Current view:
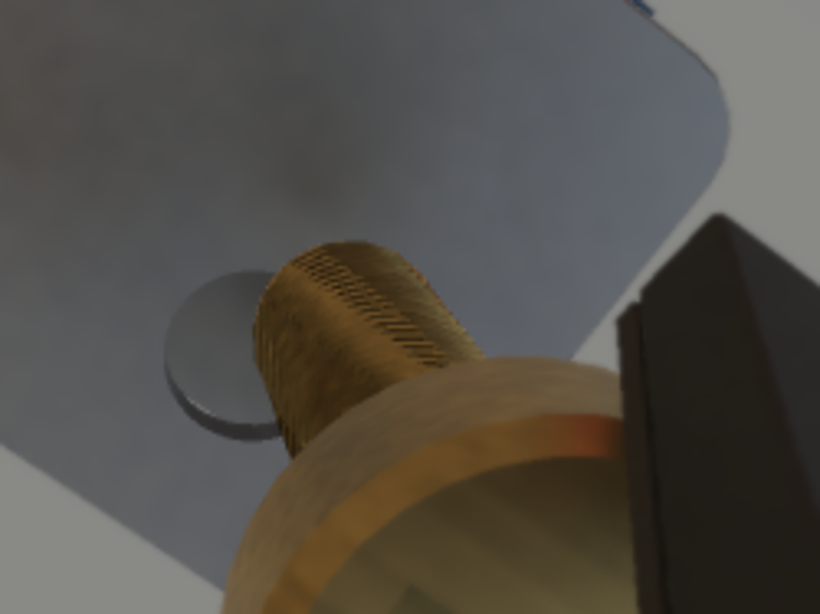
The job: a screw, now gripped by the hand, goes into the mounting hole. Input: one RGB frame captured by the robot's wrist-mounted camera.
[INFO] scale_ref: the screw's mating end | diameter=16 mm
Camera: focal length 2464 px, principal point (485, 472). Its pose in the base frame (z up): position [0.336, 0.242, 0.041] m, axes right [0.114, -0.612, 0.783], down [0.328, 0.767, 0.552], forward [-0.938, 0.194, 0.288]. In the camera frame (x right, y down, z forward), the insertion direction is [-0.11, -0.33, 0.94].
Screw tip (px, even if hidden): (346, 331)
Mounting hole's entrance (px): (252, 357)
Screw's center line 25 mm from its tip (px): (383, 402)
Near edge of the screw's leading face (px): (333, 246)
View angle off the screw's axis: 13°
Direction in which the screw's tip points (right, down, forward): [-0.16, -0.26, 0.95]
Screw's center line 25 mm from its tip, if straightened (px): (367, 425)
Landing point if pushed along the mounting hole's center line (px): (329, 255)

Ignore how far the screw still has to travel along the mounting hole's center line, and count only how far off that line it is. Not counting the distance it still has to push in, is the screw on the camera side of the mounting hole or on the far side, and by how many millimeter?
On the camera side, 9 mm.

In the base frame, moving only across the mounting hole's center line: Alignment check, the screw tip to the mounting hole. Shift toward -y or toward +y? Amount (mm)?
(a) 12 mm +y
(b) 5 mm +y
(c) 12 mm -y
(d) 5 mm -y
a

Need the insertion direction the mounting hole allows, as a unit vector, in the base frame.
[-1.00, 0.00, 0.00]

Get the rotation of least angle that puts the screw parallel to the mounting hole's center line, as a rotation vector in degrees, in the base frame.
[0, 0, 5]

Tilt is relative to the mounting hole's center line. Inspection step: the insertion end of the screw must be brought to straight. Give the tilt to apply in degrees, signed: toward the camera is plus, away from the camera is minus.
4°

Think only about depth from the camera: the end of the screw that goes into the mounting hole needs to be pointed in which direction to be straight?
Toward the camera

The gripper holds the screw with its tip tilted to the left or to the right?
The tip is tilted to the left.

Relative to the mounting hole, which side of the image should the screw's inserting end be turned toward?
Right
